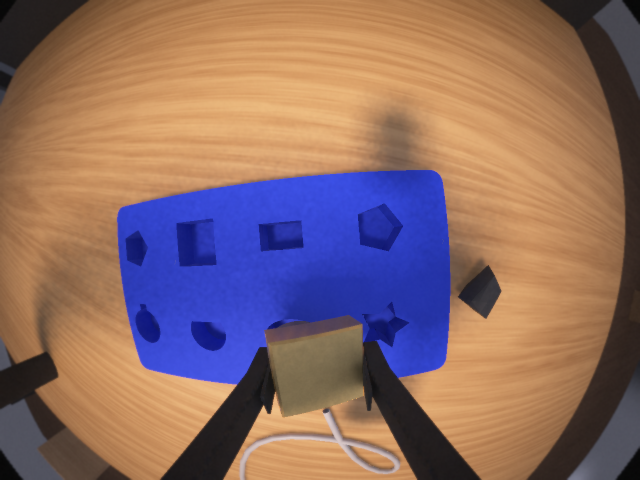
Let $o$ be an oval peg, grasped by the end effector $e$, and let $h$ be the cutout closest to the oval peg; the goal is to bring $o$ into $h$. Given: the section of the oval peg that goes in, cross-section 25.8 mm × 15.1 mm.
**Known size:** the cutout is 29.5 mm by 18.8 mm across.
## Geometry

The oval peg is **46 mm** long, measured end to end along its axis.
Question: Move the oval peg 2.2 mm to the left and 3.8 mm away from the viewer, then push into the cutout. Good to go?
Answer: Not yet. Swing the oval peg's tail end 18.9° to the left and 7.6° away from the viewer, pivoting on its leading end. Then make that move, and push it straight in.
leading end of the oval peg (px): [295, 333]
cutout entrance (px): [290, 334]
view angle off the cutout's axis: 25.0°
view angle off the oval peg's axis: 25.6°
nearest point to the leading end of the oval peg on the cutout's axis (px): [289, 338]
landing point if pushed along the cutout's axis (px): [296, 329]
